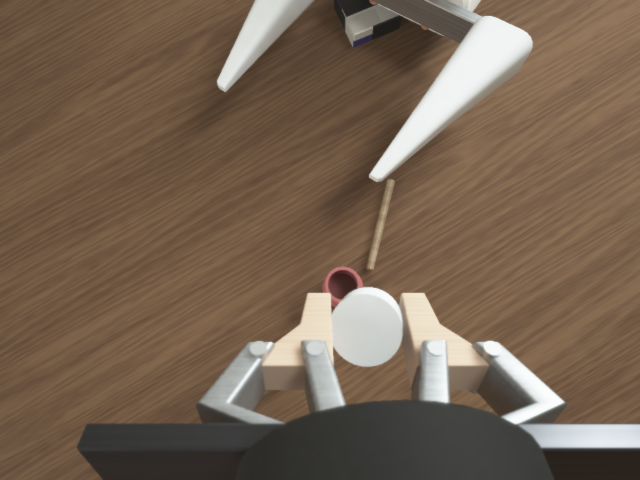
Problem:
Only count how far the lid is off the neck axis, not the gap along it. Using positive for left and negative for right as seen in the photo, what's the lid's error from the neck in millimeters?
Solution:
-8.2 mm
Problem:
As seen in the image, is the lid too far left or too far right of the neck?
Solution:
Too far right
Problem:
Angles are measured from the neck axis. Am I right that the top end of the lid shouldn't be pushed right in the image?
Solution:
No
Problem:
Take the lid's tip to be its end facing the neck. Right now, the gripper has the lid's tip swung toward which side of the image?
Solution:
Right
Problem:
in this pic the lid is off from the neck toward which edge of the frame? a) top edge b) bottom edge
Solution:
b
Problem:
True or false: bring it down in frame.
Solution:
False
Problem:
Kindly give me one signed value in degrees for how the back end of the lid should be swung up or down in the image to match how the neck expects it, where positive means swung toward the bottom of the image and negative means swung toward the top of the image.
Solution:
-12°
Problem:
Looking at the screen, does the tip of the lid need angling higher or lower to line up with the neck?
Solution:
Lower
